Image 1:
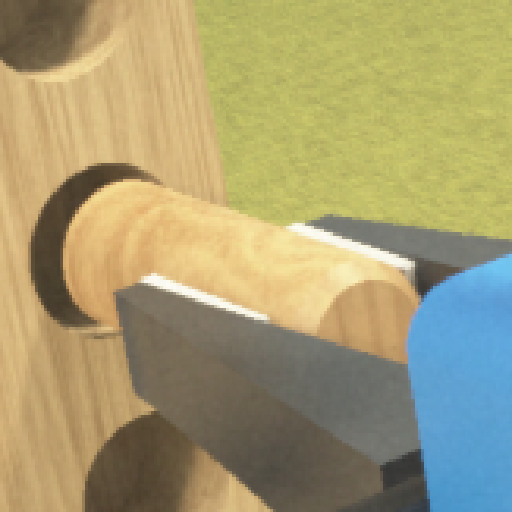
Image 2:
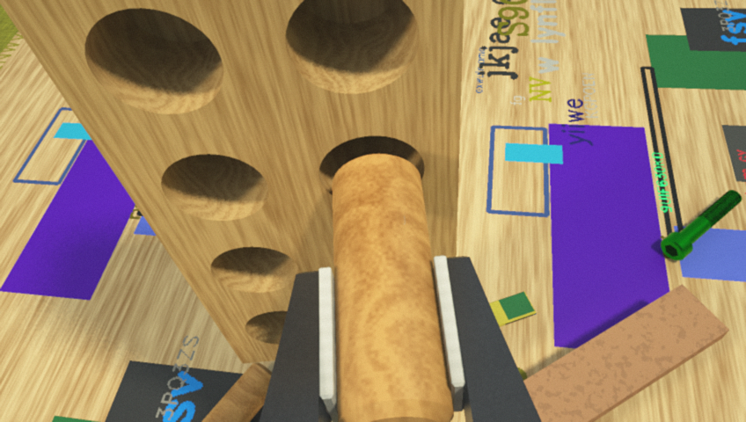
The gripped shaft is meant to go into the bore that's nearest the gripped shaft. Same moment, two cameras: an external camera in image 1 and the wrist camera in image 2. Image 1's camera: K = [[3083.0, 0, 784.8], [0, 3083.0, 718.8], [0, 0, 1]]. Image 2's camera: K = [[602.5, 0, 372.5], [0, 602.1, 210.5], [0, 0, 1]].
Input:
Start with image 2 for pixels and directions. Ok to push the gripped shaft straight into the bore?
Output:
Yes. It's lined up and straight, so push it straight in.
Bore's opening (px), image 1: (108, 251)
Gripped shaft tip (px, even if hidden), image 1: (119, 251)
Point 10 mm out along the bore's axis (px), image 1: (150, 266)
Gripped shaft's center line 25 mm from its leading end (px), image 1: (227, 290)
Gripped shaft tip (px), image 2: (376, 177)
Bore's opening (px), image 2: (371, 172)
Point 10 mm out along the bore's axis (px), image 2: (374, 209)
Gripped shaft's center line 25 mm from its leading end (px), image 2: (384, 276)
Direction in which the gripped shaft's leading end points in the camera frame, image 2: [-0.06, -0.79, 0.60]
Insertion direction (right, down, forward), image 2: [-0.06, -0.79, 0.60]
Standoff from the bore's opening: 1.4 mm
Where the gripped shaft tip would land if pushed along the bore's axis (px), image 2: (375, 172)
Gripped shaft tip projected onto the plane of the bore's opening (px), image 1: (113, 248)
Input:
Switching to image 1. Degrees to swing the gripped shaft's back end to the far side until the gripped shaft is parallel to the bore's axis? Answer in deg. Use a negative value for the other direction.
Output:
0
